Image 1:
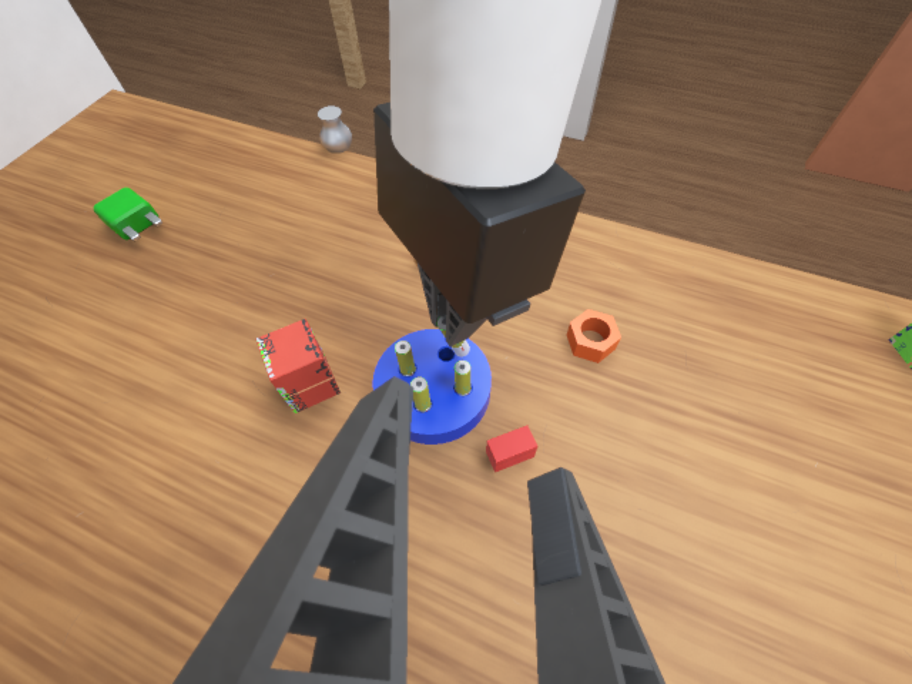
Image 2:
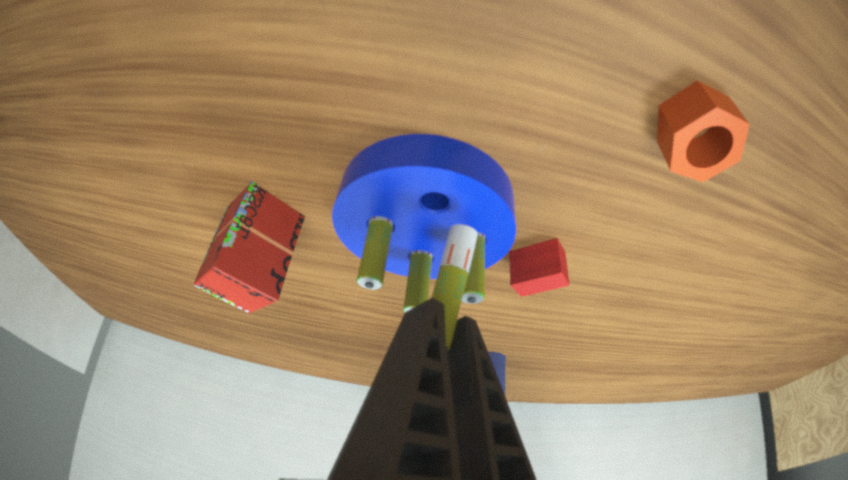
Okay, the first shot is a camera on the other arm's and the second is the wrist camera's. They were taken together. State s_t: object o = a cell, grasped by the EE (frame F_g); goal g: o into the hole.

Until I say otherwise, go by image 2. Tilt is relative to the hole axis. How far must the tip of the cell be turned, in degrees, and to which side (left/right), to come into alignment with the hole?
10 degrees, left
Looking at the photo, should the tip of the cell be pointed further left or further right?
It should be pointed further left.
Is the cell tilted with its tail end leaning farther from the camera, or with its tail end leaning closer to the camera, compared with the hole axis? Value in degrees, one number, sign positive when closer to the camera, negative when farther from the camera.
-11
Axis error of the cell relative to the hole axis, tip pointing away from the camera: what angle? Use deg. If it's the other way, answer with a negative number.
-11
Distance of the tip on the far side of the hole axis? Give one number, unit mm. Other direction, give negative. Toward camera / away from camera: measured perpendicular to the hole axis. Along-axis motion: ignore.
1.1
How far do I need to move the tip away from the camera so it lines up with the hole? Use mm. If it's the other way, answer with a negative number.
-1.1
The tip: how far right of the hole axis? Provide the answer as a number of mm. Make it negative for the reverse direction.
11.7
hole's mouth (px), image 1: (446, 353)
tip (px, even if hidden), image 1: (462, 349)
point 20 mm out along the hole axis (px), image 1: (445, 338)
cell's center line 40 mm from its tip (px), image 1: (446, 325)
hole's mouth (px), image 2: (434, 203)
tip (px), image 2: (463, 230)
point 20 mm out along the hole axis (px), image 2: (430, 245)
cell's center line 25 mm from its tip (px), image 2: (447, 293)
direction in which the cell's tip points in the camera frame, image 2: [0.26, -0.89, 0.38]
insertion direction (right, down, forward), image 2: [0.09, -0.82, 0.57]
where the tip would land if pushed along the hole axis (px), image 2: (464, 207)
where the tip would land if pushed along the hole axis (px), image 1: (462, 358)
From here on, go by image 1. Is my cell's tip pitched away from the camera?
Yes.
